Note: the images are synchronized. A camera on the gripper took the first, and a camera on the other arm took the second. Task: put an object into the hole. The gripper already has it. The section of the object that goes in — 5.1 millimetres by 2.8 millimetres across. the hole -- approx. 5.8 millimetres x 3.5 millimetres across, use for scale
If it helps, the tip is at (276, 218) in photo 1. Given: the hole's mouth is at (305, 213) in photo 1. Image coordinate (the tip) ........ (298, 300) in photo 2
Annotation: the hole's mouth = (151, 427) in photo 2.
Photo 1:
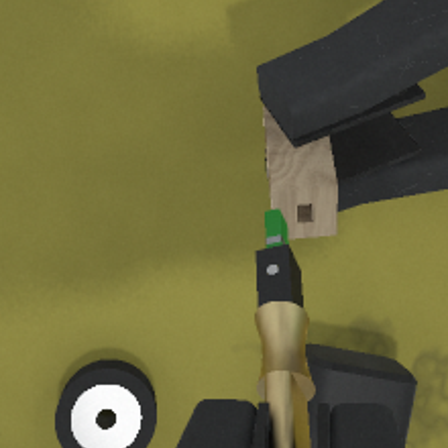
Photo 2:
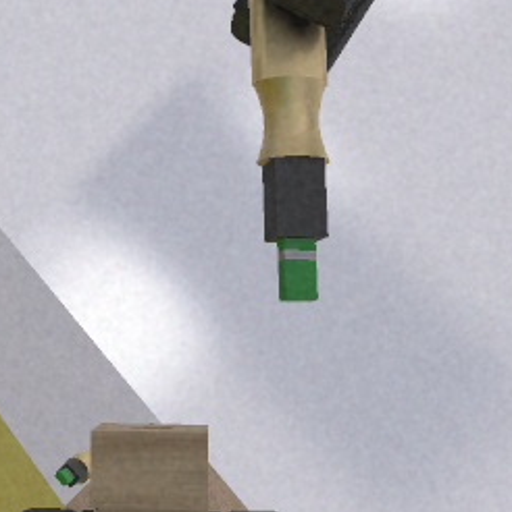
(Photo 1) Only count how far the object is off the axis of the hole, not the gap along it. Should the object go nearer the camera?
No

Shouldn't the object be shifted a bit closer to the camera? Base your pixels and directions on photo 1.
No

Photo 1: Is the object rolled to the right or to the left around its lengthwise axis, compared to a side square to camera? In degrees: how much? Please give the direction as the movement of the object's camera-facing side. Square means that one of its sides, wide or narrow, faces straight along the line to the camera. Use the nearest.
Unclear from this view: somewhere between 26 deg left and 4 deg right. I'd look again from closer, or from another side.

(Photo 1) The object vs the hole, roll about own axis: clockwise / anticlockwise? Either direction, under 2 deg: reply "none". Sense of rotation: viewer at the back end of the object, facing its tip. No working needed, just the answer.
Anticlockwise

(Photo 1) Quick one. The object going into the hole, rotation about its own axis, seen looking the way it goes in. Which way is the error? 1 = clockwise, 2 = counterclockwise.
2

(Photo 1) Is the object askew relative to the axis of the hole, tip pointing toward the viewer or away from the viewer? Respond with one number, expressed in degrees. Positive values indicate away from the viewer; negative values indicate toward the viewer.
-1
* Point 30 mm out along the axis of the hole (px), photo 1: (322, 338)
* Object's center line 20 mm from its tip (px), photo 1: (281, 315)
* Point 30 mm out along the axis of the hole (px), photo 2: (153, 216)
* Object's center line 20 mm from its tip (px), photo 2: (293, 168)
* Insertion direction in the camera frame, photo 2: [-0.01, 0.99, -0.10]
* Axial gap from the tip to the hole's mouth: 18.3 mm
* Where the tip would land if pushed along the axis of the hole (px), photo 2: (299, 426)
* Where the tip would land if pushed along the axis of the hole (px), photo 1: (268, 144)

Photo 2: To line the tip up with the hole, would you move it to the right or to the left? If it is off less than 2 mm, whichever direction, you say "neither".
Left

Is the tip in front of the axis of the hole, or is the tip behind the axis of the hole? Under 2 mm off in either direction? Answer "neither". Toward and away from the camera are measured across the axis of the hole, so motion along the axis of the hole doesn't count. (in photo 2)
Behind

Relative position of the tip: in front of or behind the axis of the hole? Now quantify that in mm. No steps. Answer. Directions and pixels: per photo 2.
Behind, 7.5 mm
